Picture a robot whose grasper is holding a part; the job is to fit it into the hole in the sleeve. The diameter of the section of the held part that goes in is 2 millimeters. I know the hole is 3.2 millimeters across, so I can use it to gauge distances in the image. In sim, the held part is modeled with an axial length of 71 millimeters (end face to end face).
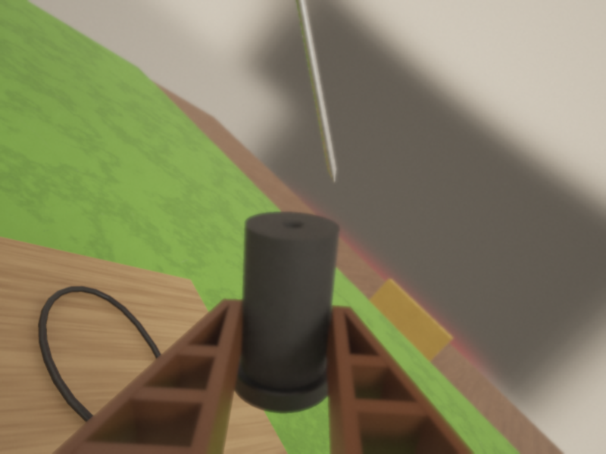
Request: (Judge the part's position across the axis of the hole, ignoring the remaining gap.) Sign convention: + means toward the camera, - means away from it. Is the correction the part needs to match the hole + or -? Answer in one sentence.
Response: The correction is +.
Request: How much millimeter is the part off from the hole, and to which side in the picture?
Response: 7.2 mm to the right
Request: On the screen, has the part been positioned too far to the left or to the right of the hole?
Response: It has been positioned too far to the right.
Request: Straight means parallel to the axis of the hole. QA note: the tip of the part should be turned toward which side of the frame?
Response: Left
